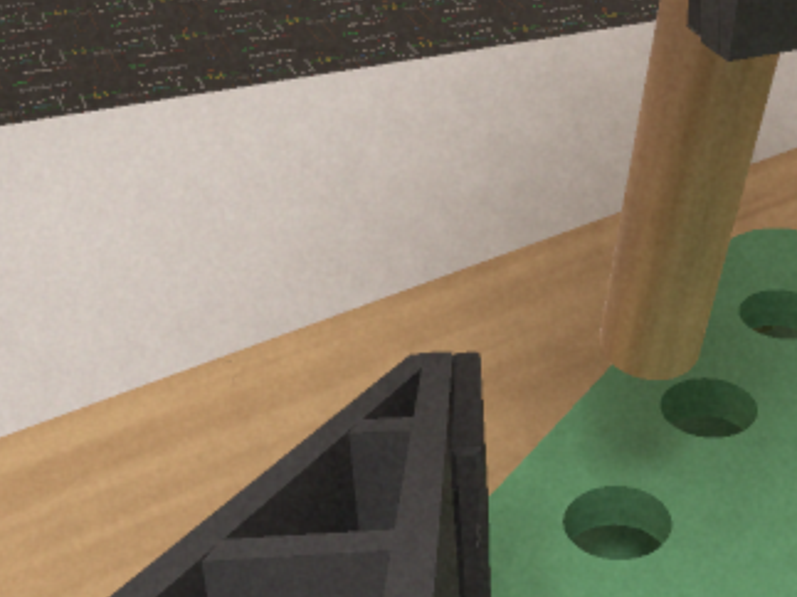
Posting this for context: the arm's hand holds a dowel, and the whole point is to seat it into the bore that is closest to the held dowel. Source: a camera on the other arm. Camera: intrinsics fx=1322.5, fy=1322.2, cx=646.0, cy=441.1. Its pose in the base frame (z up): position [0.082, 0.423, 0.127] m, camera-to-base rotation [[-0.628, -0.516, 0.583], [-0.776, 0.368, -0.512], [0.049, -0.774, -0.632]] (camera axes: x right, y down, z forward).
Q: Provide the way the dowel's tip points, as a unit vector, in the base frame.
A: [0.21, -0.03, -0.98]
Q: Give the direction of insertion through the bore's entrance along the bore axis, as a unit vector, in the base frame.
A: [0.00, 0.00, -1.00]
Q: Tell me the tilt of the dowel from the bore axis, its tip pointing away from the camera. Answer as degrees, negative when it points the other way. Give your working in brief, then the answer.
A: If it were straight, the dowel would be seen about 55° from end-on
It's seen about 45° from end-on
Its back end leans 55 - 45 = 10° nearer to the camera, so its tip points further from the camera
=> 10
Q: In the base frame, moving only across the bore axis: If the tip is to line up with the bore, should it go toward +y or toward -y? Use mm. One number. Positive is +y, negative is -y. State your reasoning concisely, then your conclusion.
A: Move to the right ≈ -2.5 mm, along [-0.65, -0.76, 0.00]
Move further from the camera ≈ -2.4 mm, along [0.76, -0.65, 0.00]
y: -2.5 × -0.76 + -2.4 × -0.65 = 3.5 mm
=> 3.5
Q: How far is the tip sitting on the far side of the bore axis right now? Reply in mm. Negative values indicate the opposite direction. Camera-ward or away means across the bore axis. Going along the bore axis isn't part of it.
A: 2.4
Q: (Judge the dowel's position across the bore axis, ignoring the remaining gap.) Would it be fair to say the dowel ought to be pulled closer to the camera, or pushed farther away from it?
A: pulled
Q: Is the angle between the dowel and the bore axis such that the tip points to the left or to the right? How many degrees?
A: 6° left
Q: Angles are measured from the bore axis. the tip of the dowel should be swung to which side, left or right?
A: right
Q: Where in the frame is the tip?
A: [649, 342]
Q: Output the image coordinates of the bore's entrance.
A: [617, 521]
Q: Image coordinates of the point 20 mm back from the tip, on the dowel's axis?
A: [682, 196]
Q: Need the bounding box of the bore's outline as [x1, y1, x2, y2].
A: [563, 486, 672, 559]
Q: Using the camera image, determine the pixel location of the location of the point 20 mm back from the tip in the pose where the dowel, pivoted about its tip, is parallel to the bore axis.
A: [660, 173]
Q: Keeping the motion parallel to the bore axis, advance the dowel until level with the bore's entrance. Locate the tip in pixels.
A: [639, 509]
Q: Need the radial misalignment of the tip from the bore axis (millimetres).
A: 3.4
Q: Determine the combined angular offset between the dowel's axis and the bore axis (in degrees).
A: 12
